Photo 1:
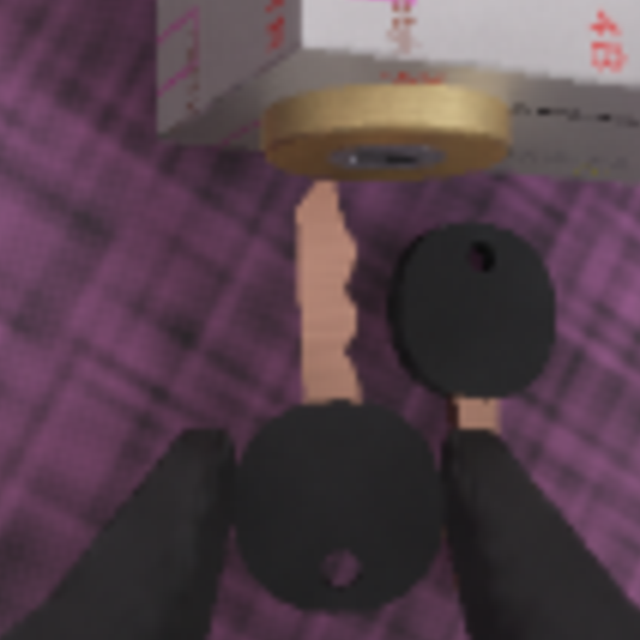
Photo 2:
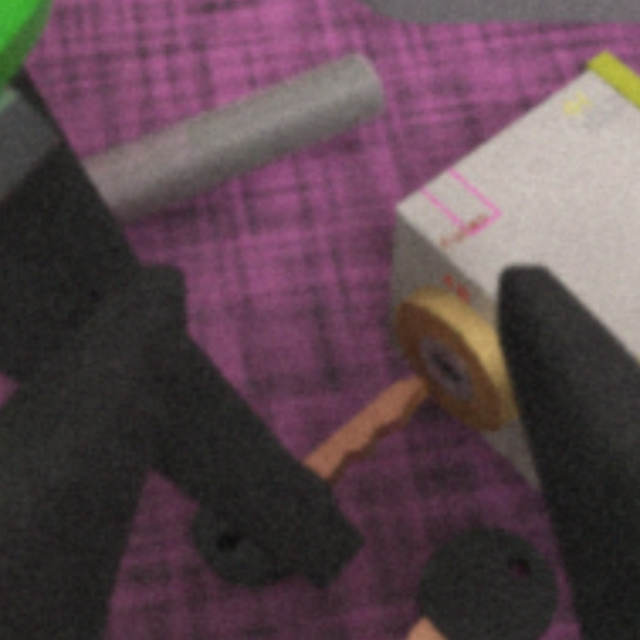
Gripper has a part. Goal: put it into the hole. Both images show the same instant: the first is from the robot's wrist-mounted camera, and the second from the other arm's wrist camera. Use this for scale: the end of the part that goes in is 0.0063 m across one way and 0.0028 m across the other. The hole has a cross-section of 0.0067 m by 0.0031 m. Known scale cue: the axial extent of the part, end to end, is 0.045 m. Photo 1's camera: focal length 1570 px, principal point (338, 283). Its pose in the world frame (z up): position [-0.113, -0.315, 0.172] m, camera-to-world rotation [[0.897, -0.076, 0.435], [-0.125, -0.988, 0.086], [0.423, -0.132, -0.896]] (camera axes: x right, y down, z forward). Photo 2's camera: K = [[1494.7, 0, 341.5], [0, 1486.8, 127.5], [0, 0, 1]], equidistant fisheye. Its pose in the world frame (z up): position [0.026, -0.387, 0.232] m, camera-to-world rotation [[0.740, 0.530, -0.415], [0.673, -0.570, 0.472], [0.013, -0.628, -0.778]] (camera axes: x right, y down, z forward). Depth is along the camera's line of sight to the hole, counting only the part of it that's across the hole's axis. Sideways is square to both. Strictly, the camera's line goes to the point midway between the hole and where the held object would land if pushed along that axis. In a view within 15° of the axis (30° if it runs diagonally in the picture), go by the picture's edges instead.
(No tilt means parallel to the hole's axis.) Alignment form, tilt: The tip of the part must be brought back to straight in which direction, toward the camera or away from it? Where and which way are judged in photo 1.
The tip must be brought back 4° away from the camera.
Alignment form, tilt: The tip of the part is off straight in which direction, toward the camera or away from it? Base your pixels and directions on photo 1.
The tip is off straight by 4° toward the camera.
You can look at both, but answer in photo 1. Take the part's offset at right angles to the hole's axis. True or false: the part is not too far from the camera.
False
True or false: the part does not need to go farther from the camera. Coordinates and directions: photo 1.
True
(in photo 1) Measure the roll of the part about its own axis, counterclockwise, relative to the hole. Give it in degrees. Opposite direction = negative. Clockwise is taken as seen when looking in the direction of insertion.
+25
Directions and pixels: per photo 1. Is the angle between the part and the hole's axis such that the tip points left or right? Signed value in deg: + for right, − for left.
-1
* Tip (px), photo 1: (325, 182)
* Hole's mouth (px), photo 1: (386, 157)
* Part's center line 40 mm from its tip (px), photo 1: (340, 559)
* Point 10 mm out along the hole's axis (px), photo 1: (388, 252)
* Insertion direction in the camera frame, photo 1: [-0.01, -0.99, 0.14]
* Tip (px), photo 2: (423, 385)
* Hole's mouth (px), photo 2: (446, 368)
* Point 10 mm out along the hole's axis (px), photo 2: (398, 405)
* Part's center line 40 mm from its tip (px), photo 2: (236, 544)
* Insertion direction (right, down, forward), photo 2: [0.76, -0.50, 0.42]
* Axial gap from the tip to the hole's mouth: 1 mm
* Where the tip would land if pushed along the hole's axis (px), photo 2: (429, 380)
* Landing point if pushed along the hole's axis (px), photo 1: (325, 170)
